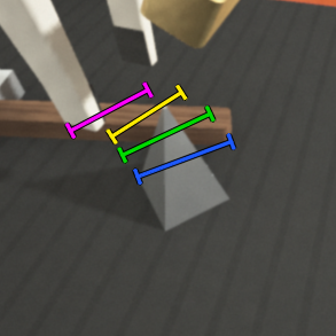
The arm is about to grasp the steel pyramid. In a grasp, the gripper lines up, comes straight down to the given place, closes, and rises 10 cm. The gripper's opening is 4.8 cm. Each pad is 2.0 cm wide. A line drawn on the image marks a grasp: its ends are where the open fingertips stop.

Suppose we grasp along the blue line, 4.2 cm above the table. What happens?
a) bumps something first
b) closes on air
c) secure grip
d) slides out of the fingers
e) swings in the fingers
c
